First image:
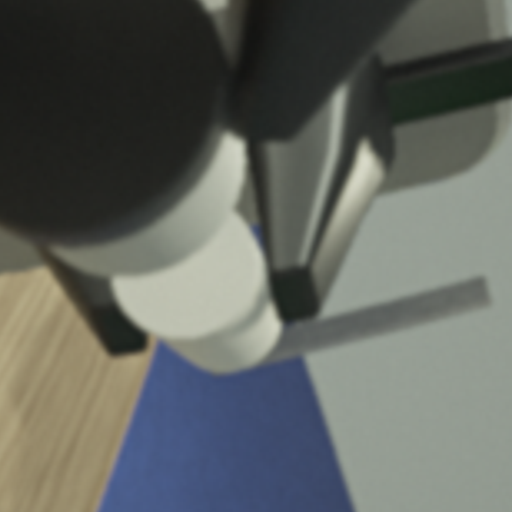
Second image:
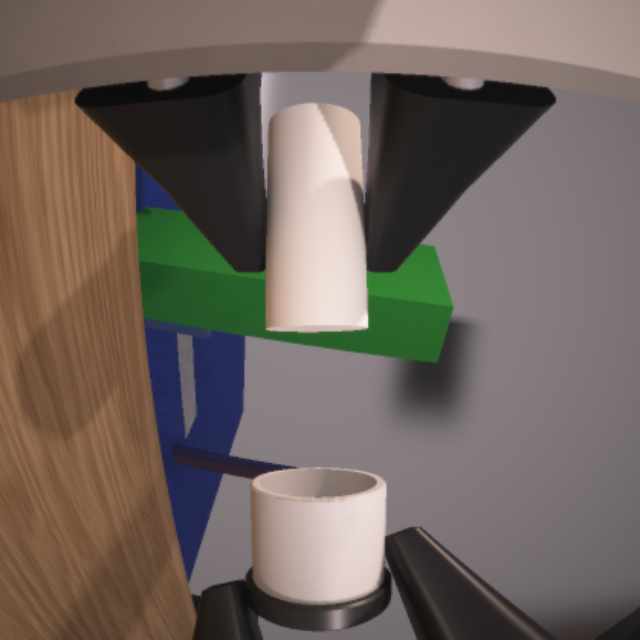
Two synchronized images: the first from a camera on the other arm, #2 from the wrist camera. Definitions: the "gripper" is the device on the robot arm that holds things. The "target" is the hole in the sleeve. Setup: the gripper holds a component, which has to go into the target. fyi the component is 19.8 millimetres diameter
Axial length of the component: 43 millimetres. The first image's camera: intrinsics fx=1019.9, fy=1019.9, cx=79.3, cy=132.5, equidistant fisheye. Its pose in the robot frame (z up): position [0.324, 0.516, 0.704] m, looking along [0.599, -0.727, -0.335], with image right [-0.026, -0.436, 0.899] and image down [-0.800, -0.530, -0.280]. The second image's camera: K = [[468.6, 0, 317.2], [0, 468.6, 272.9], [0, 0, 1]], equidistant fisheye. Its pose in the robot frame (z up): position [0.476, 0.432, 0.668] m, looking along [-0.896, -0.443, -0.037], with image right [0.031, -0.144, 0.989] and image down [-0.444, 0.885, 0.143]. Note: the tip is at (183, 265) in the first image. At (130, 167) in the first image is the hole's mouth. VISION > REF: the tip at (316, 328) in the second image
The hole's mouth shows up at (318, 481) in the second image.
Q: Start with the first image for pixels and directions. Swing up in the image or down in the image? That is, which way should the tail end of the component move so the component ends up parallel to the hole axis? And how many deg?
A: Down, 1°
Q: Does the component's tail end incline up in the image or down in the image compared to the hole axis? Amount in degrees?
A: Up, 1°
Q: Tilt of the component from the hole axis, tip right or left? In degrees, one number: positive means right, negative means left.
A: 1
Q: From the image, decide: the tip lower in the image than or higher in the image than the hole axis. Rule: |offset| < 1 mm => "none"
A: Lower
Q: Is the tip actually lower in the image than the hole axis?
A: Yes
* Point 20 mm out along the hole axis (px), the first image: (166, 215)
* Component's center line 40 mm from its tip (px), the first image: (222, 312)
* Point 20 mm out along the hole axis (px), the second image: (317, 375)
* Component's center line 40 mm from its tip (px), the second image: (314, 139)
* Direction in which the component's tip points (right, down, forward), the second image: [0.01, 0.98, -0.18]
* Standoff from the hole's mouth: 28.8 mm
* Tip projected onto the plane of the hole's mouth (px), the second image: (317, 475)
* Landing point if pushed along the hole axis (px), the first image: (135, 206)
